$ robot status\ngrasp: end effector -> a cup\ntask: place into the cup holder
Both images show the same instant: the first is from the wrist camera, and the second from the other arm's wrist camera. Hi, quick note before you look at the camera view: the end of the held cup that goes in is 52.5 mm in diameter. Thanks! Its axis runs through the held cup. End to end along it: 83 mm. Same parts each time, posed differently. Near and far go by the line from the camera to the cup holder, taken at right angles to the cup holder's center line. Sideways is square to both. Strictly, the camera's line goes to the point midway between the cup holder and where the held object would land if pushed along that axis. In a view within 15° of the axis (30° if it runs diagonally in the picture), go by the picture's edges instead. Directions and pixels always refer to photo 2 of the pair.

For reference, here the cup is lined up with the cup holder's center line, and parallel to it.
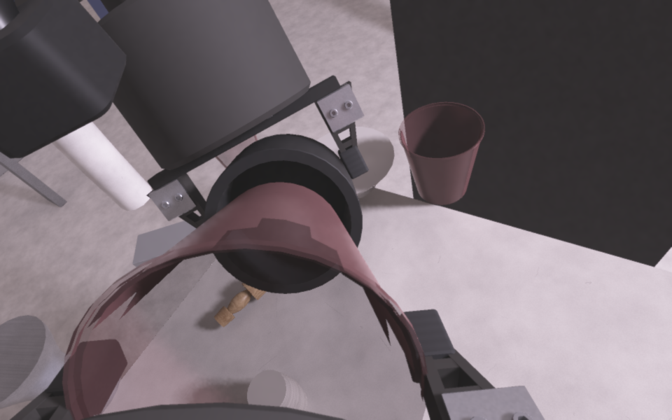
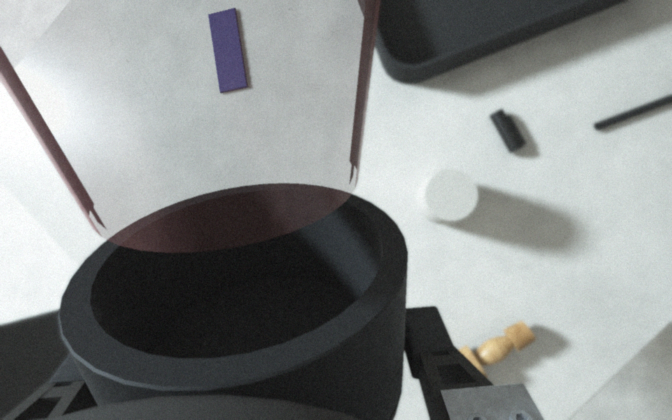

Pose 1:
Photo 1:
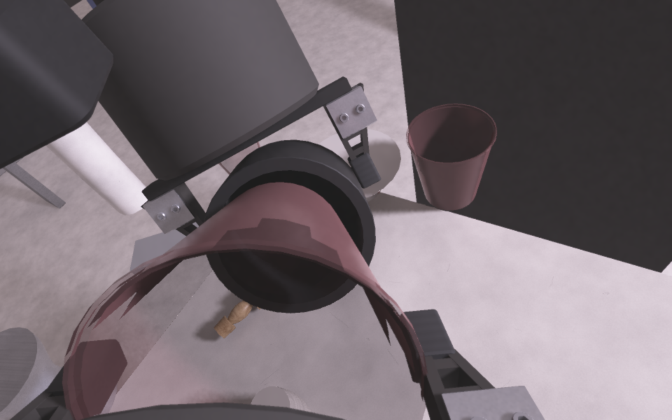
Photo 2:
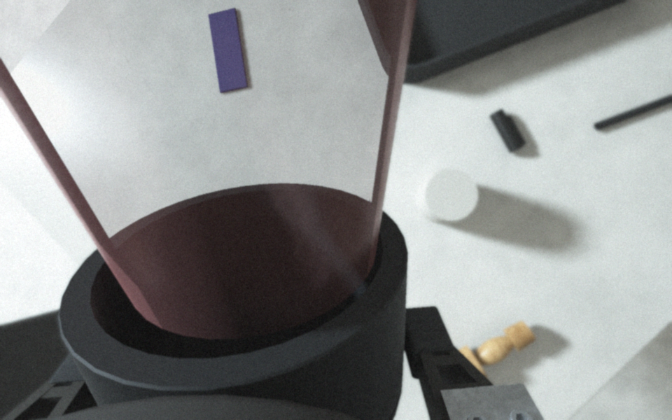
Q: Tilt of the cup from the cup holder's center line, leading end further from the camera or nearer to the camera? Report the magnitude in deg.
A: 0°
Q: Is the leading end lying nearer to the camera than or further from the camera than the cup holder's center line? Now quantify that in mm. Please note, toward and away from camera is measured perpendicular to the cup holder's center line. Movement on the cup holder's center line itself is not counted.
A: 2.7 mm nearer

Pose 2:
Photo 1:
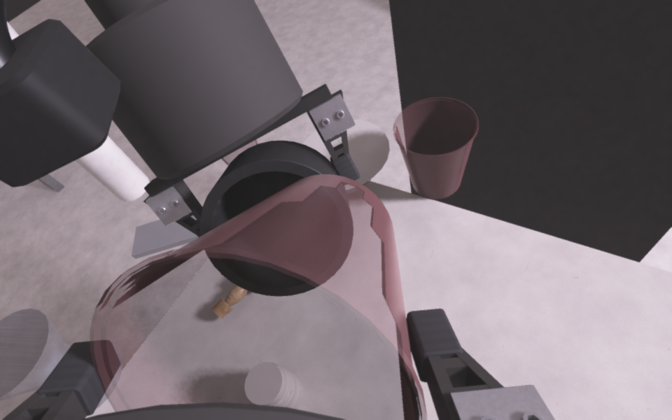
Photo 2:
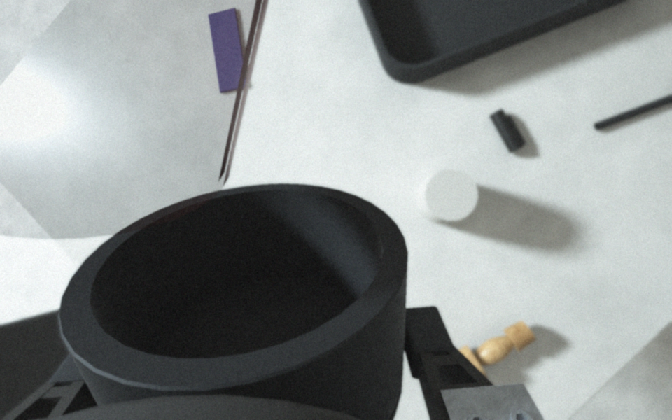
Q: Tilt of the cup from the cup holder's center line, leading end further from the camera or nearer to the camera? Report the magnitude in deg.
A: 12° further
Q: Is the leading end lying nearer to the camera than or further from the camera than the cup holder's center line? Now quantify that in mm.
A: 12.3 mm further

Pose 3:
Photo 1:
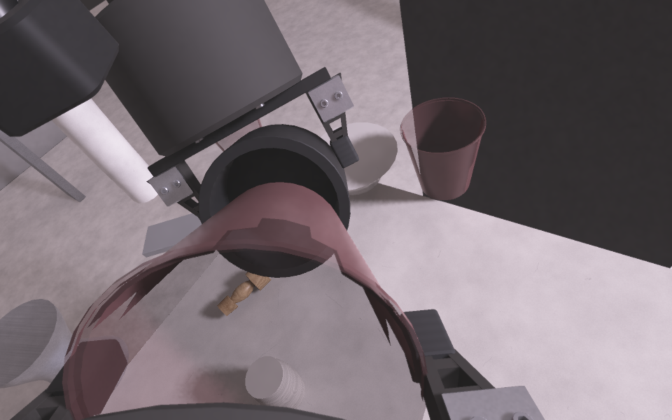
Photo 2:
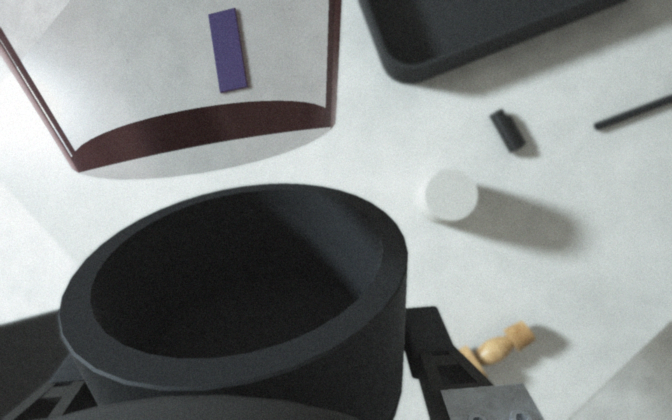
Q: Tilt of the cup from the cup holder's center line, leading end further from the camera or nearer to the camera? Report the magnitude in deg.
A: 1° nearer
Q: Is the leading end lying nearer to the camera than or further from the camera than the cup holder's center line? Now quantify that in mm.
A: 6.8 mm further
